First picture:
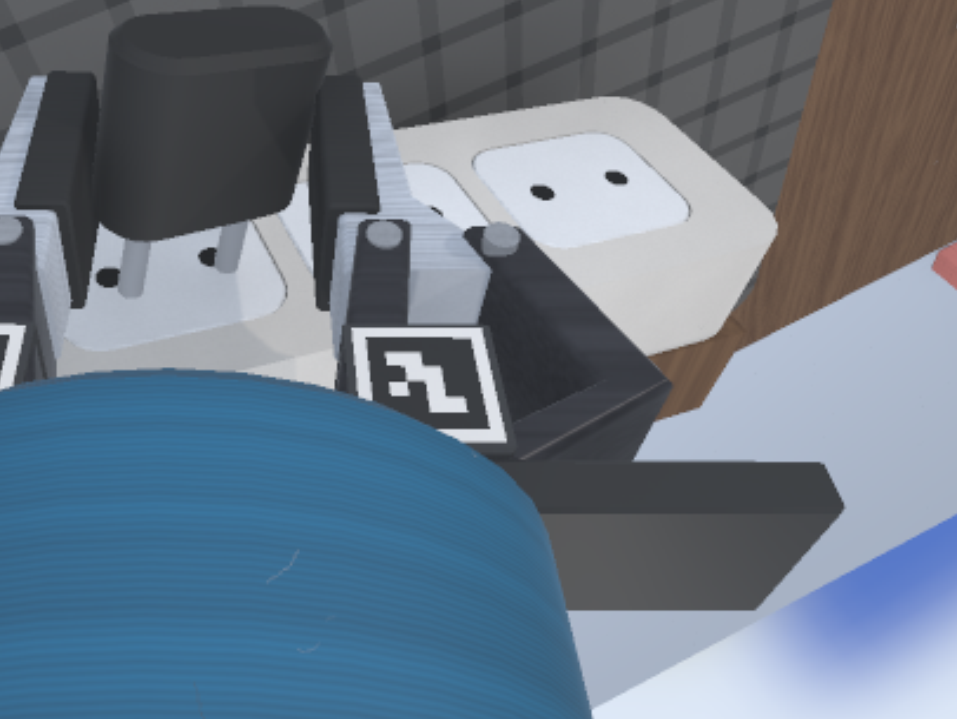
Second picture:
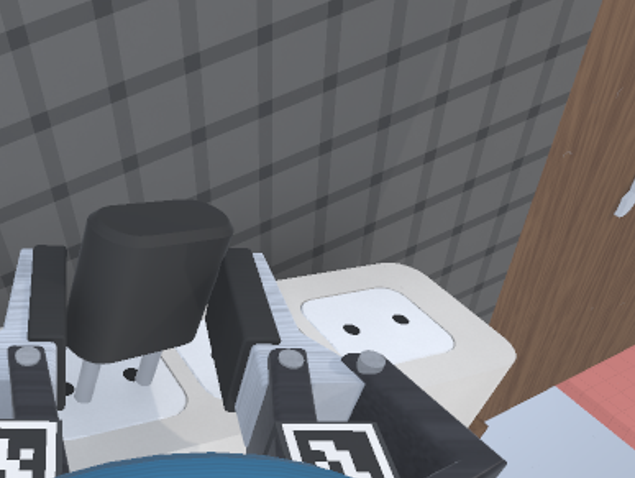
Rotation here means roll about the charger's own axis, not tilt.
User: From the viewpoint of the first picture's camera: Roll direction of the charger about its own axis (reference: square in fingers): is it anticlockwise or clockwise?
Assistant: Anticlockwise

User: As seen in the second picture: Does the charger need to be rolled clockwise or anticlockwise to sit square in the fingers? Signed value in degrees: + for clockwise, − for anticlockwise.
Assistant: 32

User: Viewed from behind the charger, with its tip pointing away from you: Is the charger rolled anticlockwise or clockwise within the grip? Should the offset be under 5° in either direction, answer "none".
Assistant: Anticlockwise

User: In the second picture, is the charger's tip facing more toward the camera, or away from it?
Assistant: Away

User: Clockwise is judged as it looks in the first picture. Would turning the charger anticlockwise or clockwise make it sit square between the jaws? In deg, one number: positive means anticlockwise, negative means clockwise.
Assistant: -32
